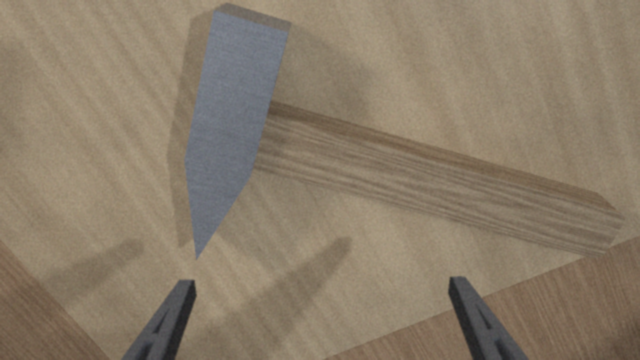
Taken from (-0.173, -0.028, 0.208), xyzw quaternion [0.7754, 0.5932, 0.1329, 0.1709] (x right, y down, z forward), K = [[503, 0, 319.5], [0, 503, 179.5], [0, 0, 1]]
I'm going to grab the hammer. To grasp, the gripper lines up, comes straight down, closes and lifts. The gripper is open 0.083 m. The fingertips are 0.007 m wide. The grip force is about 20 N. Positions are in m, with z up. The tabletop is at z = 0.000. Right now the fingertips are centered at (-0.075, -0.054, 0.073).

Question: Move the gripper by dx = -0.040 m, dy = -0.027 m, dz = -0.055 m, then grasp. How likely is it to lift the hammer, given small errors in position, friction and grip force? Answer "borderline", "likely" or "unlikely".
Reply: borderline

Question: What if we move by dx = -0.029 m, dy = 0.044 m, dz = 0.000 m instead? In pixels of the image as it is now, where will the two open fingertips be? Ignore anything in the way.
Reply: (301, 177) and (582, 174)

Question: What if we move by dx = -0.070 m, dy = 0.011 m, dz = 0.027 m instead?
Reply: (101, 103) and (477, 99)

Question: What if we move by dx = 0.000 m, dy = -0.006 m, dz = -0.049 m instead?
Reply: (208, 217) and (406, 215)

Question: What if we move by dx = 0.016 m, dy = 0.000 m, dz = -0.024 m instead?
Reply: (224, 282) and (440, 280)

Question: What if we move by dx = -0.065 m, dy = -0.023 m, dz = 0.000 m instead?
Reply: (35, 123) and (330, 120)
